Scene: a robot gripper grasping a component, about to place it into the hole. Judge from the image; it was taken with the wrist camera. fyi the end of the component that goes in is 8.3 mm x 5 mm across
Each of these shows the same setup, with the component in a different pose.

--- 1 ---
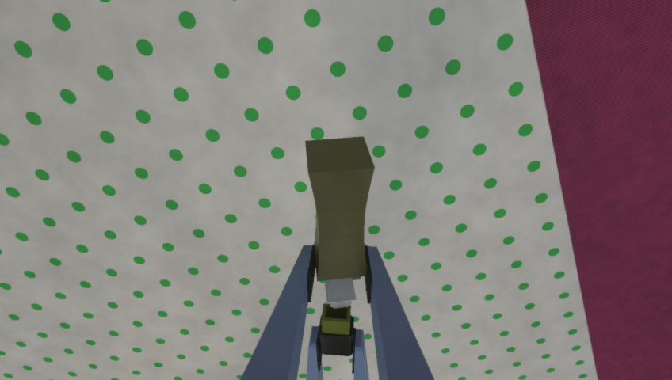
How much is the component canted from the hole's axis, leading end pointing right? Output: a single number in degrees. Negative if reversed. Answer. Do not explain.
0
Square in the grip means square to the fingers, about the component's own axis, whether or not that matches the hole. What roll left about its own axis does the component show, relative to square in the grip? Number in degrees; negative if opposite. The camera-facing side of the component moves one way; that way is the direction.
-8
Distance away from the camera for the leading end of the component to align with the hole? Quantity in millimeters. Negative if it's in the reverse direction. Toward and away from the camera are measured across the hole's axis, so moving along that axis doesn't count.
0
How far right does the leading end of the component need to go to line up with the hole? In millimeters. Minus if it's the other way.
-2
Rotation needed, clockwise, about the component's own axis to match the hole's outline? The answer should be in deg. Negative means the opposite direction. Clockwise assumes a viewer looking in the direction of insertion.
12
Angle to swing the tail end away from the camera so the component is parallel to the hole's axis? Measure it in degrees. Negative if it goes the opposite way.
2

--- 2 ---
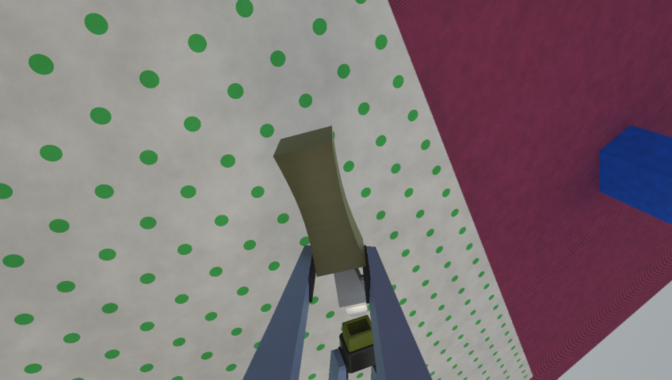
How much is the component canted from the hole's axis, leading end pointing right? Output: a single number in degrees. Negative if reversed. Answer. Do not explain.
13
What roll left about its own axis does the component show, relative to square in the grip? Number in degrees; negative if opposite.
-2
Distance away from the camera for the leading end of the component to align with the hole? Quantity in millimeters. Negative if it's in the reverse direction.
1
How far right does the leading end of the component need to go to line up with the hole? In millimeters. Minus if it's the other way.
0
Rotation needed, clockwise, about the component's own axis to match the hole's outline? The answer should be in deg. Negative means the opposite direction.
-17
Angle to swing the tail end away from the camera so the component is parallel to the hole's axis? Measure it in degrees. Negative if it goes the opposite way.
-9

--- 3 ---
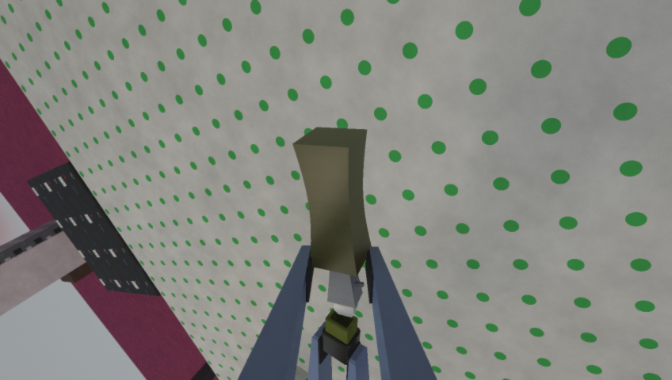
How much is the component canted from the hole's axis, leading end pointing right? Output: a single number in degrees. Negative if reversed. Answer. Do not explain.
5
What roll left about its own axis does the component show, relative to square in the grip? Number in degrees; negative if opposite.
21
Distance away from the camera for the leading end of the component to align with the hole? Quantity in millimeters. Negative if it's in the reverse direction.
6
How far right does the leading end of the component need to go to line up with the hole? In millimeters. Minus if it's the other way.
-2
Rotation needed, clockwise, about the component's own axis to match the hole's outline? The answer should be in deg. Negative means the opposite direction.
12
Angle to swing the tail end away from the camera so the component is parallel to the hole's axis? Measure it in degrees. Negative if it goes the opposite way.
-10

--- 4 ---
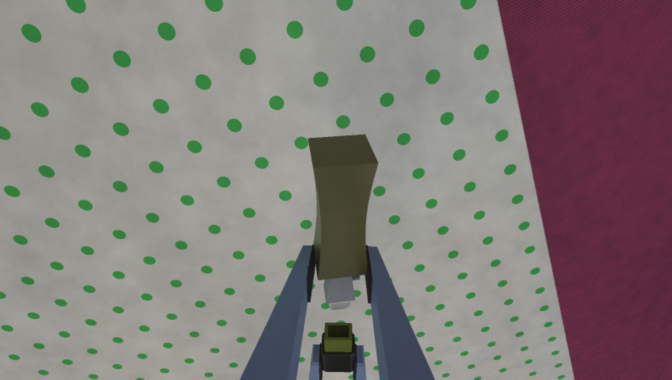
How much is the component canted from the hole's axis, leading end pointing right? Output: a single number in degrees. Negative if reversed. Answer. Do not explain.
0
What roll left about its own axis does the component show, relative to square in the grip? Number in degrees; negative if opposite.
-10
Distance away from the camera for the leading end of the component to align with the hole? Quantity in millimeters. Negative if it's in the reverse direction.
-2
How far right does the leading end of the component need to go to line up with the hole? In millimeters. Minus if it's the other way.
0
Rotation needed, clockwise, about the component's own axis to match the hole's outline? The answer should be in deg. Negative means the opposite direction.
10
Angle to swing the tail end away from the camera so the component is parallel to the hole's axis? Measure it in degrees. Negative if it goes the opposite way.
0

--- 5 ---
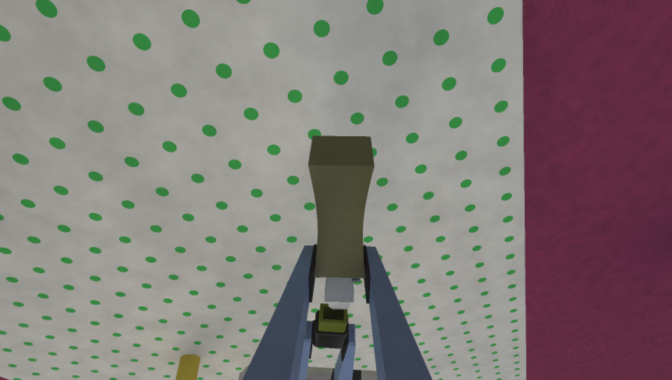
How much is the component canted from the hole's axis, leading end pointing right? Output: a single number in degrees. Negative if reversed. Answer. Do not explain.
7
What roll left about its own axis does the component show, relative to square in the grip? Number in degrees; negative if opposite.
0
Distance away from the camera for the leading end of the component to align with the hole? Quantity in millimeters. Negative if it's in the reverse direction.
1
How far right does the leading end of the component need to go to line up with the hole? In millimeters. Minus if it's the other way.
-1
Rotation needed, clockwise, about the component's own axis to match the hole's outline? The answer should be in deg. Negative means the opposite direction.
0
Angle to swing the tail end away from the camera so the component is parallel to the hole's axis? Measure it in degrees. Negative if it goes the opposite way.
-8

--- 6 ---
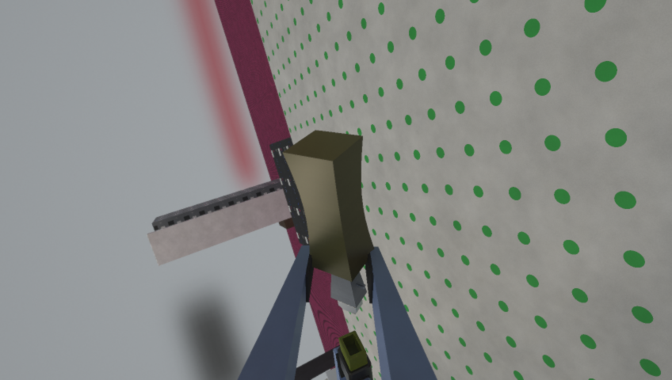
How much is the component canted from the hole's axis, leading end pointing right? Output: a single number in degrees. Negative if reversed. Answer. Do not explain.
1
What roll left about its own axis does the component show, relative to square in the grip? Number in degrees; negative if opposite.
32
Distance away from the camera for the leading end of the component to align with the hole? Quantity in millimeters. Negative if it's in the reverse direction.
-1
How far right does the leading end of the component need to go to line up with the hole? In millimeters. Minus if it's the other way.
-2
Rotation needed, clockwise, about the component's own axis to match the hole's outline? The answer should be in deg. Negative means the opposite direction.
35
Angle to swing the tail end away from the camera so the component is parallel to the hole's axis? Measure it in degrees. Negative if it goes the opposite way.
-3

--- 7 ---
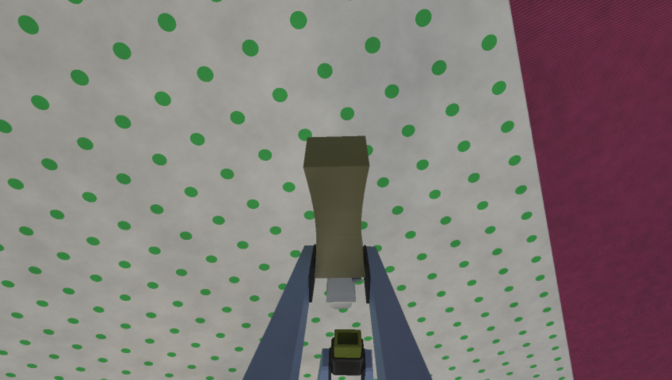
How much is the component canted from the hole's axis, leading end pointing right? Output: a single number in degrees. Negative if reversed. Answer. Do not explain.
2
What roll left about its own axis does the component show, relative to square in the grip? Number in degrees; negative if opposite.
-1
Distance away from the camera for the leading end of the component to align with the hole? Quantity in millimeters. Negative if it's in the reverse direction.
-3
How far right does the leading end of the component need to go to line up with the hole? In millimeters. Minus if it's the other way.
3
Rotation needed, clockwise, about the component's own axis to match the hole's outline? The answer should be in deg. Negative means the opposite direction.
1
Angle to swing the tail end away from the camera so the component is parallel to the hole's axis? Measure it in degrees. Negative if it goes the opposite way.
-3

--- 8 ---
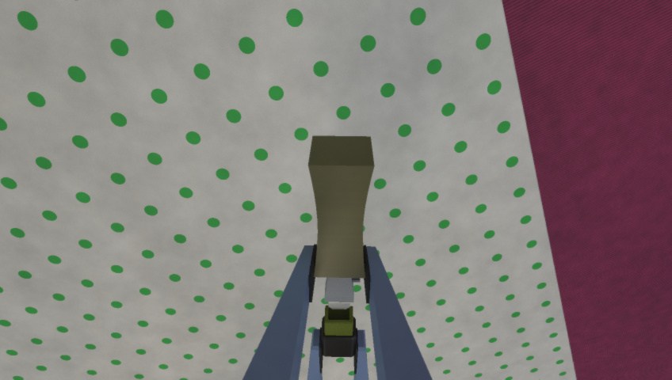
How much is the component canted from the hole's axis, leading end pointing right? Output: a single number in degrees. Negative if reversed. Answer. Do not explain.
0
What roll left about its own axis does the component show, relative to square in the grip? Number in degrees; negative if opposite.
0
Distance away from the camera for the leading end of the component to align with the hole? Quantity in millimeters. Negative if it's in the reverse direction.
0
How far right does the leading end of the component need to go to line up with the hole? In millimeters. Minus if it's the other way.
0
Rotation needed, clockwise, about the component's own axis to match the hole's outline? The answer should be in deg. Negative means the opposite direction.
0
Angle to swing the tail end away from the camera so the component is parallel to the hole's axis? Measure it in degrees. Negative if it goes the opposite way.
0
